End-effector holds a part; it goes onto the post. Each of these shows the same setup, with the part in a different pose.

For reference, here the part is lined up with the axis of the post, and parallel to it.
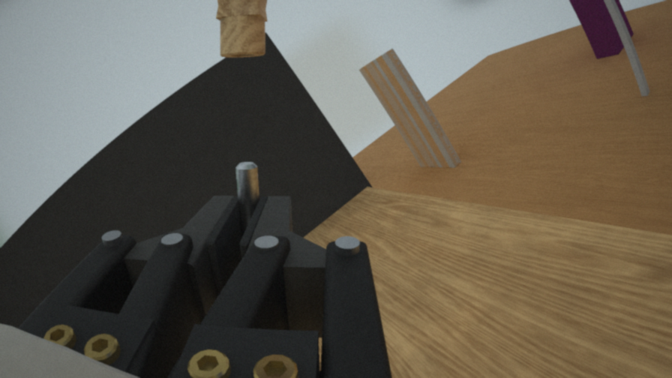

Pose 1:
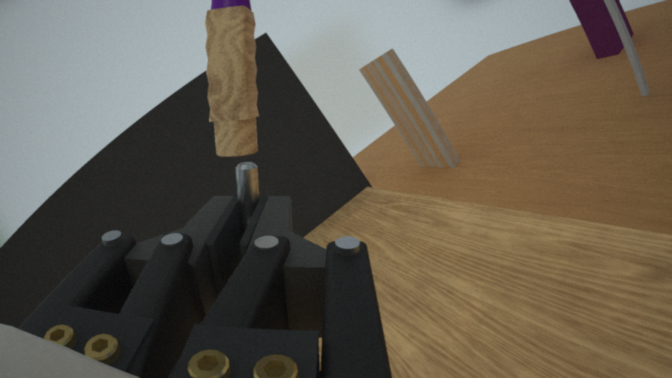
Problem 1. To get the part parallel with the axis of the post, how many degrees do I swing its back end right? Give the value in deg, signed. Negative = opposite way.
1

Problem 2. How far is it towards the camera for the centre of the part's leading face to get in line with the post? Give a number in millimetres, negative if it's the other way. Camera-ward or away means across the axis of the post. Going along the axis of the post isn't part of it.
4.0

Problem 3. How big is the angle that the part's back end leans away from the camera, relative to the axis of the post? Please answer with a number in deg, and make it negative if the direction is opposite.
1
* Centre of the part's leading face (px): [237, 153]
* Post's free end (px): [246, 163]
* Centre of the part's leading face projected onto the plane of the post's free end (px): [237, 160]
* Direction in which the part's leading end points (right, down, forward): [0.03, 0.96, 0.27]
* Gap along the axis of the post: 2.1 mm

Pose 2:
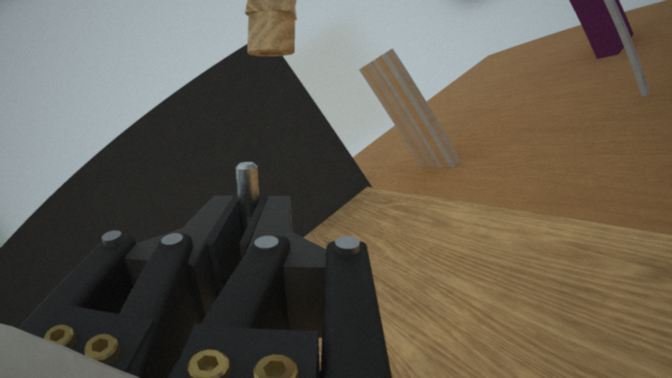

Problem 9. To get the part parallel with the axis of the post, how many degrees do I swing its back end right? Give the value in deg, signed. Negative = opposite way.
-1

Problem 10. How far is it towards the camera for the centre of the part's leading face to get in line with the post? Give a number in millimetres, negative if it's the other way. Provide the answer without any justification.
-4.8

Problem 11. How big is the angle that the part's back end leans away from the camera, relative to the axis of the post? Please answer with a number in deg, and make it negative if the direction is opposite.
2
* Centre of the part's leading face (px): [271, 53]
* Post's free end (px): [246, 163]
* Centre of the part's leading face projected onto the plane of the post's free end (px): [273, 166]
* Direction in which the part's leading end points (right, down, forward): [-0.01, 0.97, 0.24]
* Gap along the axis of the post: 26.7 mm

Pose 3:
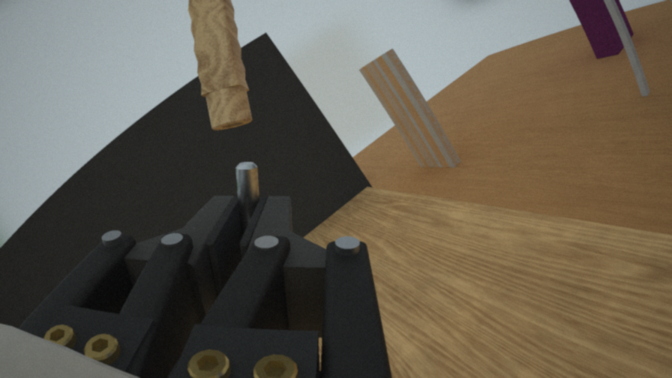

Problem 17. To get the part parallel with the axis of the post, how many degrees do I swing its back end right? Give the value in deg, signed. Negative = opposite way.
9

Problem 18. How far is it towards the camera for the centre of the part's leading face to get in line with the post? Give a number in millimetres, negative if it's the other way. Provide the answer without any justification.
6.4

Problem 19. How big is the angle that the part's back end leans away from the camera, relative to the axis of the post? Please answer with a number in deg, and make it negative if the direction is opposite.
13
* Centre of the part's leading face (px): [232, 125]
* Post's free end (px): [246, 163]
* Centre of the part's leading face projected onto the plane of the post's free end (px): [234, 159]
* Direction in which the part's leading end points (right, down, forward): [0.21, 0.97, 0.11]
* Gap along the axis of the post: 9.2 mm

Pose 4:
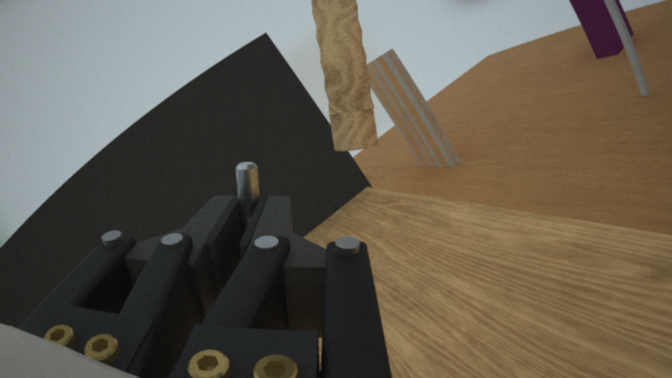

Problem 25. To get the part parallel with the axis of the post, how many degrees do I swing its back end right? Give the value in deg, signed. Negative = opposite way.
9

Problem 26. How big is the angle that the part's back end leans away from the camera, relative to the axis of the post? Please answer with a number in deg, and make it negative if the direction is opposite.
4
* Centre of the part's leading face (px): [356, 147]
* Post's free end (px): [246, 163]
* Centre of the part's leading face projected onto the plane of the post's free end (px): [356, 162]
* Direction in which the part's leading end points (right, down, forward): [0.16, 0.96, 0.22]
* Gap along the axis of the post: 3.8 mm

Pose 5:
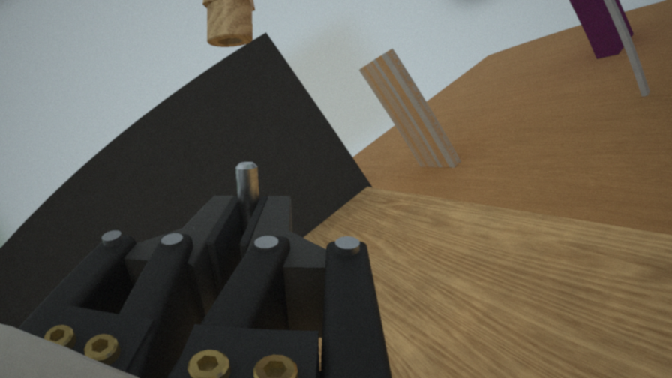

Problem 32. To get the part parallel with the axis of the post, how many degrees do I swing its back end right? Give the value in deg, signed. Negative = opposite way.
1

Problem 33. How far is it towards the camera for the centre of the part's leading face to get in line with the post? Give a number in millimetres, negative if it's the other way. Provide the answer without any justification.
-2.0

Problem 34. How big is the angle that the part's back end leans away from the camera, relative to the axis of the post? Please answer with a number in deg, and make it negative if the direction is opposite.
8
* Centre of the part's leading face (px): [230, 41]
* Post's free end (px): [246, 163]
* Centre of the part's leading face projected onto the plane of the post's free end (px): [234, 165]
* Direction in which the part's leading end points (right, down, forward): [0.06, 0.99, 0.15]
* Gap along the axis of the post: 30.2 mm

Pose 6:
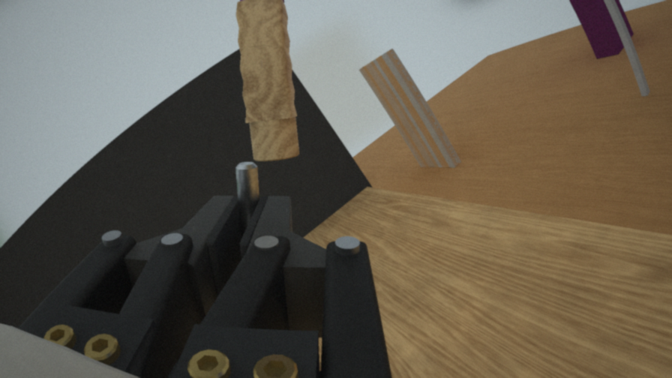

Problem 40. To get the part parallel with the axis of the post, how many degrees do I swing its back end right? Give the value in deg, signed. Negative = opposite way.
4

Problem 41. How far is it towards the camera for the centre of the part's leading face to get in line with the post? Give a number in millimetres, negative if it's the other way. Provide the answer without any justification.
-5.6

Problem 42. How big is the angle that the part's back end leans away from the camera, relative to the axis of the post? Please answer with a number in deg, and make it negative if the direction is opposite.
4
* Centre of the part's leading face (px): [276, 157]
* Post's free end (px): [246, 163]
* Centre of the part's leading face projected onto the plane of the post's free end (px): [276, 166]
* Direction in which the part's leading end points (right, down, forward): [0.09, 0.97, 0.24]
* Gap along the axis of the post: 2.3 mm

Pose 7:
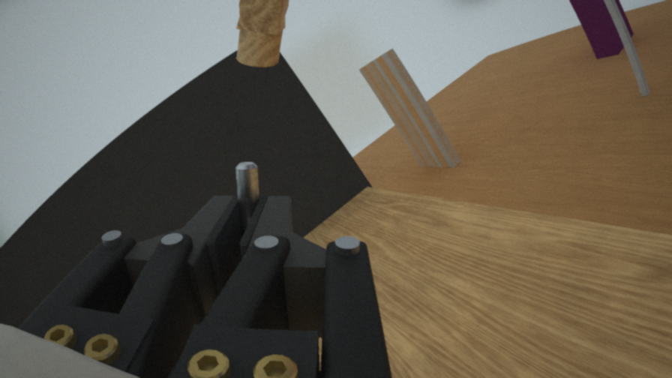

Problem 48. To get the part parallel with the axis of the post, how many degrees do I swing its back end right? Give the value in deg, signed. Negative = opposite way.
-6

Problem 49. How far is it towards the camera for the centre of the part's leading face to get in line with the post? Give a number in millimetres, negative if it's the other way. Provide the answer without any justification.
6.2

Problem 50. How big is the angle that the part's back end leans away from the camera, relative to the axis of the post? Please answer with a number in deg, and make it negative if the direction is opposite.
-22
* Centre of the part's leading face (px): [257, 60]
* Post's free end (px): [246, 163]
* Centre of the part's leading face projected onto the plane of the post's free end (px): [260, 157]
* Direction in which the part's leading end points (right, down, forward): [-0.19, 0.79, 0.58]
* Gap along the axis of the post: 25.9 mm
